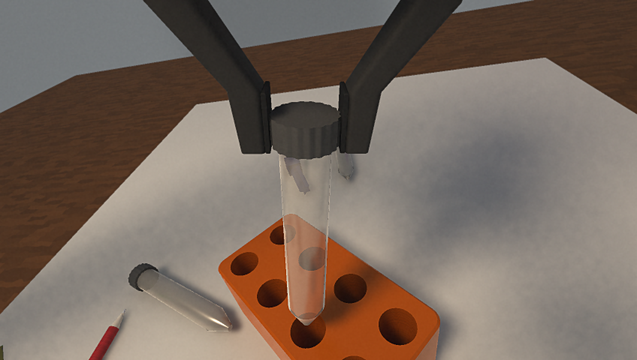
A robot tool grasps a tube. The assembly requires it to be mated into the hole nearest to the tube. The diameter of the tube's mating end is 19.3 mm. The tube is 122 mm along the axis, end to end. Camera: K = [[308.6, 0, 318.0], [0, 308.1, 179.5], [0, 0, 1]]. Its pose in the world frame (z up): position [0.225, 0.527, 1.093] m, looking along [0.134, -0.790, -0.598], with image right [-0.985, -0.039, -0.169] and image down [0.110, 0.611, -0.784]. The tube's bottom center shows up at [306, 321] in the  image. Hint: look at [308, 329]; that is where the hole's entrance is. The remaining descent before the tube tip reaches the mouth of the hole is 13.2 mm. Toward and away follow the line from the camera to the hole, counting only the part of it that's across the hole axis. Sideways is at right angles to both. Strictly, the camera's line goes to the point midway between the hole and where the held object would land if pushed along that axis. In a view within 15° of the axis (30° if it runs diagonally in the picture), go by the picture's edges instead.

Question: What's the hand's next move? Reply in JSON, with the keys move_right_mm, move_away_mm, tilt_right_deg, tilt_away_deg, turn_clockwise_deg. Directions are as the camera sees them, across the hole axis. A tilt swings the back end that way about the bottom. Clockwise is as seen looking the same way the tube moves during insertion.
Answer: {"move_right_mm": -0.9, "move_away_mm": 2.6, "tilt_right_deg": -11, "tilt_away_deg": 1, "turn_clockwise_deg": 0}
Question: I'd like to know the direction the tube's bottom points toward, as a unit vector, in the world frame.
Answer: [0.18, 0.07, -0.98]
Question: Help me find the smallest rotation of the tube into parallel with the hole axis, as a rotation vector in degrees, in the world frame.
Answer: [-4, 11, 0]
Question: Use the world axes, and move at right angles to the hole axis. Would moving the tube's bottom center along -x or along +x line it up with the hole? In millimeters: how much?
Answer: 1.9 mm +x
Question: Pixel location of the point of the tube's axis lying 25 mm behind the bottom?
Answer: [306, 293]
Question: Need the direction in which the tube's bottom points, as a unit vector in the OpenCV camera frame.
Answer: [-0.02, 0.83, 0.56]
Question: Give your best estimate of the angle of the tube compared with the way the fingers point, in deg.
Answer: 0
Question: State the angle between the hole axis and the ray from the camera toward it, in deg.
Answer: 29
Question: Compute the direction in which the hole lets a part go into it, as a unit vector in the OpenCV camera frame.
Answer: [0.17, 0.78, 0.60]
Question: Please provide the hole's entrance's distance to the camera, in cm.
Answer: 20.3 cm
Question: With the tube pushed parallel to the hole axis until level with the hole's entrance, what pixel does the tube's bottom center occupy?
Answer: [311, 332]
